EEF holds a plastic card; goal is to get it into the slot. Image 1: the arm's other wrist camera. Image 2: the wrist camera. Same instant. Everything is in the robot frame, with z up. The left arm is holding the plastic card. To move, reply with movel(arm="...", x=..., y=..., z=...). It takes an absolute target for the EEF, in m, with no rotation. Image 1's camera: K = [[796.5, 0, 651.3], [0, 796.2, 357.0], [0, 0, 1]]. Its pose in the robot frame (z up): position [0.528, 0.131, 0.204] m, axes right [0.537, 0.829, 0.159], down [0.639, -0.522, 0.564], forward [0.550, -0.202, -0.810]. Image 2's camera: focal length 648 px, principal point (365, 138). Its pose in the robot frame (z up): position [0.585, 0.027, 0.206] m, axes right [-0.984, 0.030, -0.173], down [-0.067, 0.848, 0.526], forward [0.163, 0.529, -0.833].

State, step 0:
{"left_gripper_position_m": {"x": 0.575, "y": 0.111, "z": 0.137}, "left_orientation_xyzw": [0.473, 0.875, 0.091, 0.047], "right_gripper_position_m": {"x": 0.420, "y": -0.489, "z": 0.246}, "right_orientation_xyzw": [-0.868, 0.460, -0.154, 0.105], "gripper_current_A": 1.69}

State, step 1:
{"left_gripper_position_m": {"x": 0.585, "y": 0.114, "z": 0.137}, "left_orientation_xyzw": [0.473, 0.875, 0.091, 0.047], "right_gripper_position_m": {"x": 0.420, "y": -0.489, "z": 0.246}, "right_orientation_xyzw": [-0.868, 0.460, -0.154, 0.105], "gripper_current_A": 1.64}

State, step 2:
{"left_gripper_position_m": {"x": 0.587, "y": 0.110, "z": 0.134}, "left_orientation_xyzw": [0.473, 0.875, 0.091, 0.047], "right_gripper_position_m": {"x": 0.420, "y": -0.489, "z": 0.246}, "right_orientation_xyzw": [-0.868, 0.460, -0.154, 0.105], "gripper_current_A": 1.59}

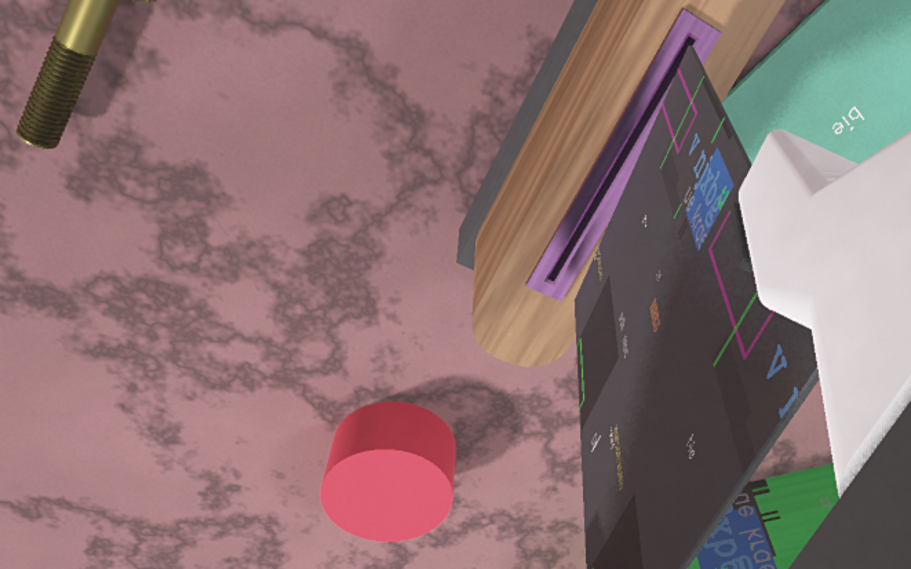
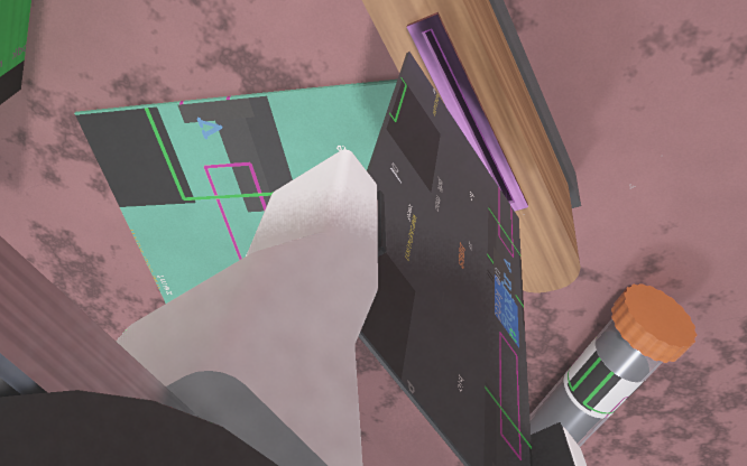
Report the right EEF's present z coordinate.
0.246

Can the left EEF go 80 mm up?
movel(arm="left", x=0.587, y=0.110, z=0.214)

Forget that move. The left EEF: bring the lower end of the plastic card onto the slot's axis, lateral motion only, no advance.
movel(arm="left", x=0.586, y=0.109, z=0.134)

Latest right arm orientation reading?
[-0.868, 0.460, -0.154, 0.105]
